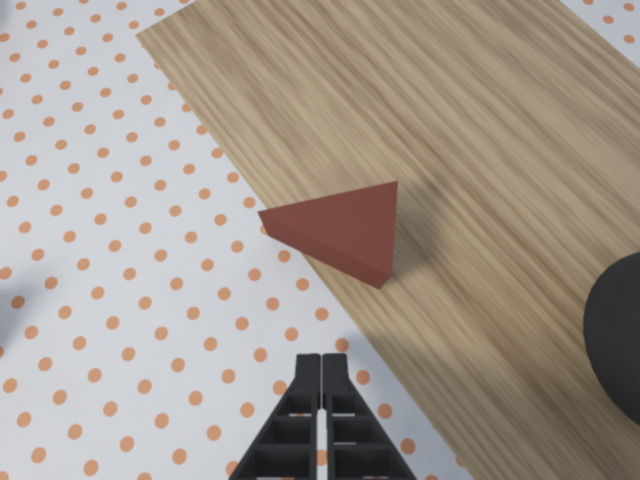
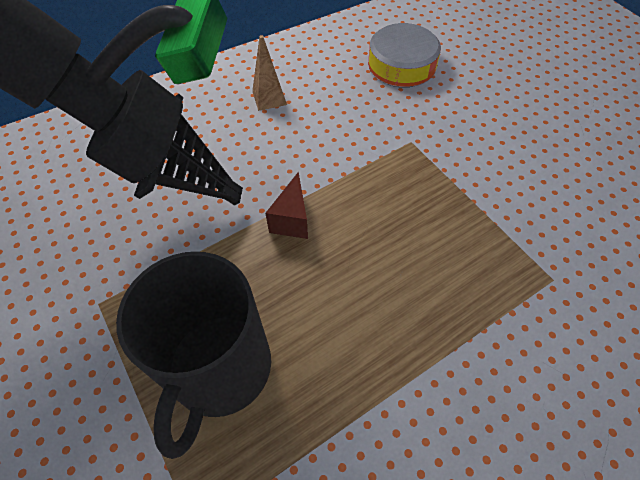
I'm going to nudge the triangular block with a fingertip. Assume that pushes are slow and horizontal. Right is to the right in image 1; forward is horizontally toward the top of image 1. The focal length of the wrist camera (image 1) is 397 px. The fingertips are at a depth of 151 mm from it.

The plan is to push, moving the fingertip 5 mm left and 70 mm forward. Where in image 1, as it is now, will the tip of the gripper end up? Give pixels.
[308, 192]

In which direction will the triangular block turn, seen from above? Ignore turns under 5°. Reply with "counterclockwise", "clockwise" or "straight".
clockwise

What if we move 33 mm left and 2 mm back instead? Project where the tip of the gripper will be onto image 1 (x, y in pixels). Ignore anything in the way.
[233, 366]

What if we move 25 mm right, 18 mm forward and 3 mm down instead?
[384, 315]

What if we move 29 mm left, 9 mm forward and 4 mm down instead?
[249, 338]

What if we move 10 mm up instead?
[321, 362]

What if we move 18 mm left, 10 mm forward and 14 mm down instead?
[279, 337]
